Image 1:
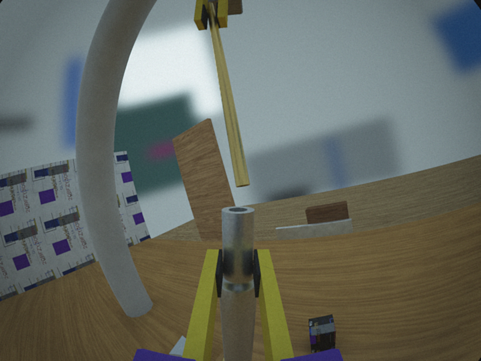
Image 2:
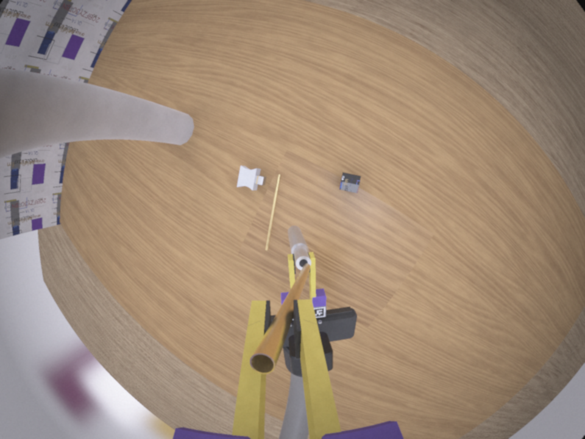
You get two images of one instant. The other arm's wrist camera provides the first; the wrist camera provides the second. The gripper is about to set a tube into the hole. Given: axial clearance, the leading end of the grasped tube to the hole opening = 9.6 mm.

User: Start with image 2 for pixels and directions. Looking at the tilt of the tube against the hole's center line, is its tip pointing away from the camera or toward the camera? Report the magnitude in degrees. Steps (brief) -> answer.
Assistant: Tip at [307, 266]
50 mm back along its center line: [301, 279]
If it were straight, that would be at [316, 295]
The difference has a component of 18.5 px toward the camera
At about 1.42 px/mm, that's 18.5 / 1.42 = 13.0 mm
Its rear end leans asin(13.0 / 50) = 15° that way, so its tip points away from the camera
=> away, 15 degrees
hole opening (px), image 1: [238, 209]
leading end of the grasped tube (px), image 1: [243, 185]
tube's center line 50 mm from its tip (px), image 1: [224, 85]
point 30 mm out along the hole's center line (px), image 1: [238, 134]
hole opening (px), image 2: [303, 263]
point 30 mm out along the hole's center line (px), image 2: [307, 277]
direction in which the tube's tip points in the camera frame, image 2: [0.14, 0.04, 0.99]
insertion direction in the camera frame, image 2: [-0.04, -0.18, 0.98]
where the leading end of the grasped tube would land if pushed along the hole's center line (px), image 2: [305, 262]
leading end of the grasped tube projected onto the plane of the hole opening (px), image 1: [242, 209]
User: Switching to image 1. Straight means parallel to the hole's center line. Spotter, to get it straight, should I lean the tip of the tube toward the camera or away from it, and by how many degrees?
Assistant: Away from the camera, 13°
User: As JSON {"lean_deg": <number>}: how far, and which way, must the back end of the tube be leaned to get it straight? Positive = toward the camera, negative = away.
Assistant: {"lean_deg": 13}
